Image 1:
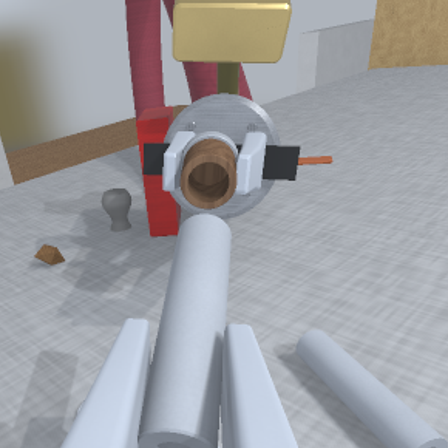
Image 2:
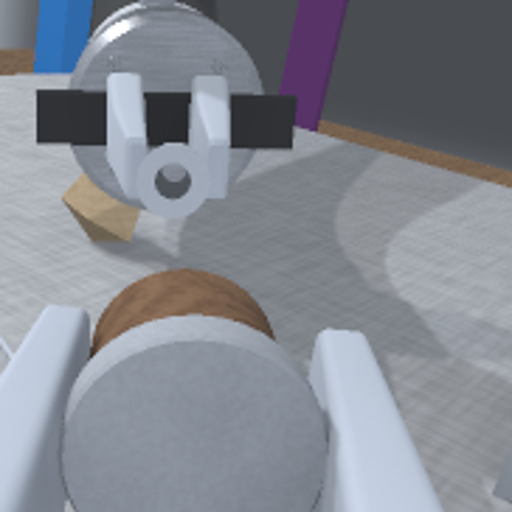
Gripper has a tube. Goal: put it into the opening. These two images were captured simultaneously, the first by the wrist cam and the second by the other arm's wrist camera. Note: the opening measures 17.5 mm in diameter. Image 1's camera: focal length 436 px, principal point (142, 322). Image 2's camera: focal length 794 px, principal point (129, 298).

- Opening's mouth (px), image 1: (208, 183)
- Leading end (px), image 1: (204, 236)
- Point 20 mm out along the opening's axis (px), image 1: (207, 203)
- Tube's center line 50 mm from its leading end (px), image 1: (185, 376)
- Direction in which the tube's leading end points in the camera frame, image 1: [0.18, -0.72, 0.67]
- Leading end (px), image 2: (172, 181)
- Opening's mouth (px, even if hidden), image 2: (182, 355)
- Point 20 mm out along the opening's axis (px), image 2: (176, 304)
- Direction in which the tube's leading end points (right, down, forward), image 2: [-0.06, 0.20, -0.98]
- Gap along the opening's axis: 66.6 mm
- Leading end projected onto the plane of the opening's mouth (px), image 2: (189, 280)
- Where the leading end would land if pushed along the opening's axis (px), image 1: (209, 158)
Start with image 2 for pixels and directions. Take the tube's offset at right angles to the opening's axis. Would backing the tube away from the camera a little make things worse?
No
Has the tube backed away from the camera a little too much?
No
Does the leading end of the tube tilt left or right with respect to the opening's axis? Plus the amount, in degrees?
Left, 1.2 degrees
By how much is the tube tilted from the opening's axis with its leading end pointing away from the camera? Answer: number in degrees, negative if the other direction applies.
-7.8
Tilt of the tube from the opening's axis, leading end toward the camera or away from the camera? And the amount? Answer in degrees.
Toward, 7.8 degrees
